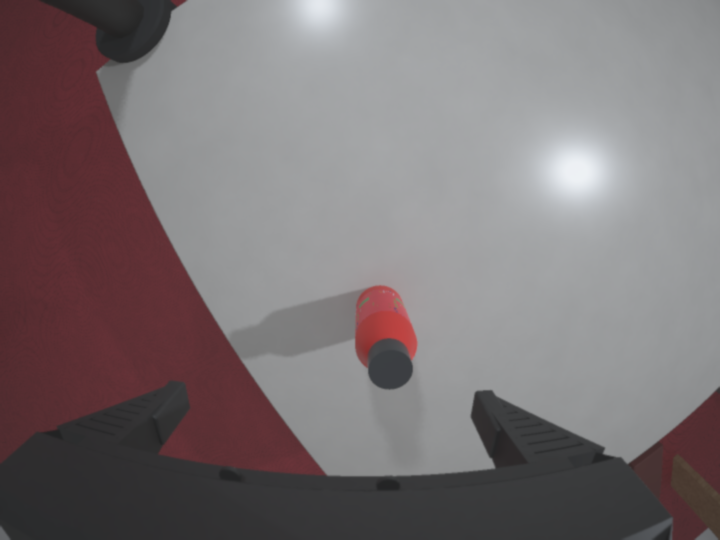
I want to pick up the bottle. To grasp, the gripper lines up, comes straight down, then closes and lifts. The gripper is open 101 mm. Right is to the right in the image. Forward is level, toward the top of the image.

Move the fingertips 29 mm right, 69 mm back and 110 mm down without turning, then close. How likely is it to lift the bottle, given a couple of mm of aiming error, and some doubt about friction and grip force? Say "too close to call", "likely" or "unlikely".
unlikely

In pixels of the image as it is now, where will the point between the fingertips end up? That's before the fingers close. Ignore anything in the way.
(385, 401)

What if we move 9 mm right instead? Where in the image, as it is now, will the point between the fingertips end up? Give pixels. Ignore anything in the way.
(353, 407)

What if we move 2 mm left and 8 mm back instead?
(321, 425)
